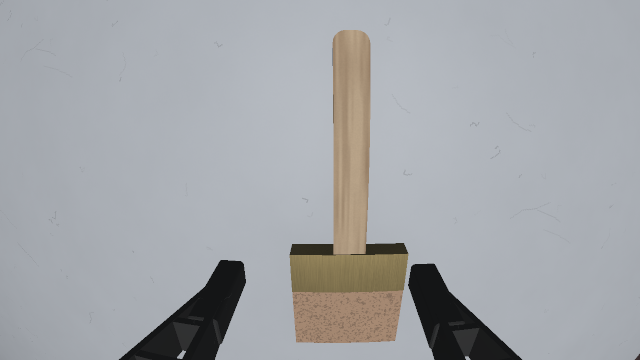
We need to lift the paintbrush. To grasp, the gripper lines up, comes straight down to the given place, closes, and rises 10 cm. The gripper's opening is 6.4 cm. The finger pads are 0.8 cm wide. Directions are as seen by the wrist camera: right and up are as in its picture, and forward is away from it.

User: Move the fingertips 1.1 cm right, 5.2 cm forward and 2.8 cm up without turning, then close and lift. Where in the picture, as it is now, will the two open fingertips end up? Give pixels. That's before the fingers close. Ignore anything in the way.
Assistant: (285, 195) and (404, 197)

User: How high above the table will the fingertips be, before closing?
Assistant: 0.7 cm

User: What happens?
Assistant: It's held firmly, and lifts cleanly.

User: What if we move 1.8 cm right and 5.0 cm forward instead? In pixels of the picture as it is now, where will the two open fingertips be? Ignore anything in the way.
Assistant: (299, 247) and (417, 248)

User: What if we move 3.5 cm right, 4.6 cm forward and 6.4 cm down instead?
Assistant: (329, 355) and (436, 350)

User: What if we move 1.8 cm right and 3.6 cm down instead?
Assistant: (294, 354) and (443, 350)

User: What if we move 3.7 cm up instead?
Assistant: (243, 179) and (412, 181)

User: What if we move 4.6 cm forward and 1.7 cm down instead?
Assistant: (265, 279) and (384, 281)

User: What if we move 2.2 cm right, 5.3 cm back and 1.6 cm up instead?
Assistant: (288, 275) and (546, 264)

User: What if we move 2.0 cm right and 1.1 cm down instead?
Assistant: (295, 299) and (452, 297)
